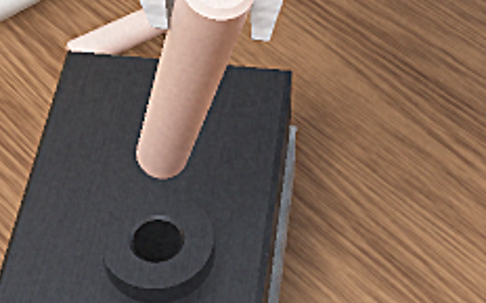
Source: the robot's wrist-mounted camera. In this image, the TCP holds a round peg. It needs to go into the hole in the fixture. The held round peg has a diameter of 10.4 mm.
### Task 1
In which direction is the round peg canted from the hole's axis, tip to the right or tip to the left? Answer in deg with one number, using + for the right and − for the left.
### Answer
-7

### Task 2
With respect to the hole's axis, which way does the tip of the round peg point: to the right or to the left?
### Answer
Left

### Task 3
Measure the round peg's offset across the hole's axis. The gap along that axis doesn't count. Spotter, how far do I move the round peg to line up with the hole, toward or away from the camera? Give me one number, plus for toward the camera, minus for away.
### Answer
-2.4 mm

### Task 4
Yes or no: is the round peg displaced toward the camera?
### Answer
Yes

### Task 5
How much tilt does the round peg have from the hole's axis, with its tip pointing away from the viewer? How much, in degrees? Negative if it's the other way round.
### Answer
20

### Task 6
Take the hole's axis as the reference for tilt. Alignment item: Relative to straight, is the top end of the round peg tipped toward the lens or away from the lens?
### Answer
The top end is tipped 20° toward the lens.

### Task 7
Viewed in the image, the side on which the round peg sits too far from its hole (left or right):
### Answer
Right

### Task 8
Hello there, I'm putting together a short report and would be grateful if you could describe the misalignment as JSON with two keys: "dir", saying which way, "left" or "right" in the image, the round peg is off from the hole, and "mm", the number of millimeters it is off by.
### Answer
{"dir": "right", "mm": 3.2}

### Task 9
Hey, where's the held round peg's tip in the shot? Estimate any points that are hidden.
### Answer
[161, 155]

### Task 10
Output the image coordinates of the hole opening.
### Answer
[156, 238]

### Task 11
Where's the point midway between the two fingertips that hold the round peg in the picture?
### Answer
[215, 16]

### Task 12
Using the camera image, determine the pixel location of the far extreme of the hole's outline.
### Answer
[154, 217]

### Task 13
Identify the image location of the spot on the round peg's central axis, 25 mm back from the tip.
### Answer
[175, 114]

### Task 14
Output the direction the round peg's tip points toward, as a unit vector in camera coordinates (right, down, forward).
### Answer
[-0.14, 0.34, 0.93]

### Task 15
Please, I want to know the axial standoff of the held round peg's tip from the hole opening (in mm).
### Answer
34.8

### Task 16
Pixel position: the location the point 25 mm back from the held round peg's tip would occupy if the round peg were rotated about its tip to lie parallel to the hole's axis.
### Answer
[152, 75]

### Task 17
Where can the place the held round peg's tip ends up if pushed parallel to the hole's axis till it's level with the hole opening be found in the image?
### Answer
[172, 245]
